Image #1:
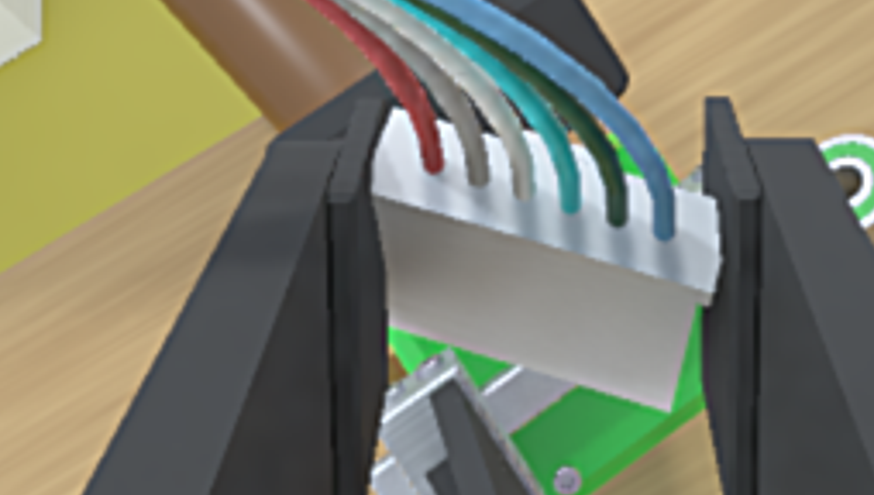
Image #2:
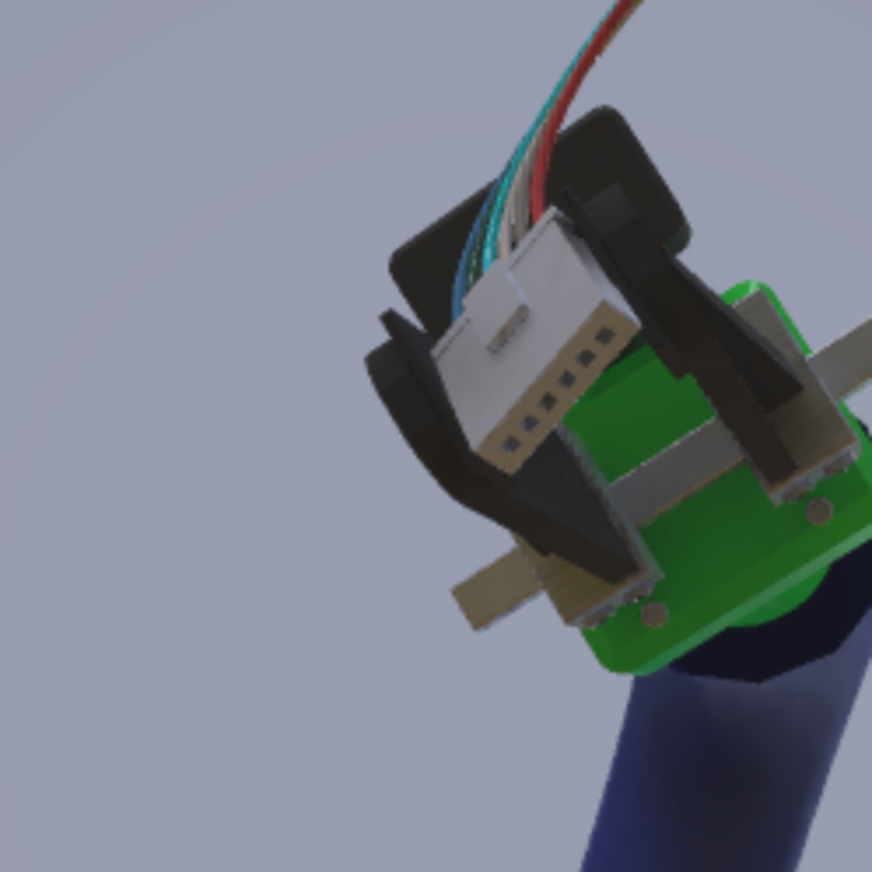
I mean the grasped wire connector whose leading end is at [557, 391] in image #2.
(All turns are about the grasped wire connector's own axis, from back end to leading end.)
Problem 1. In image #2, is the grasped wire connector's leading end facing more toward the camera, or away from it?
toward
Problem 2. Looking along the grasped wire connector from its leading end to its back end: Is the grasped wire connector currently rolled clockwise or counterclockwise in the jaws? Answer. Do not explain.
counterclockwise
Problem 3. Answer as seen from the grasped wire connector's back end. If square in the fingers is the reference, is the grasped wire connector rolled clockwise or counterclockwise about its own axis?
clockwise
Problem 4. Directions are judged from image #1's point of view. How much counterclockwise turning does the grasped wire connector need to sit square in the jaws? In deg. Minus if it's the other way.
17
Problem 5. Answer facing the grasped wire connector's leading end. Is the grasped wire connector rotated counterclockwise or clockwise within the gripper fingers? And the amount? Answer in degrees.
counterclockwise, 17 degrees
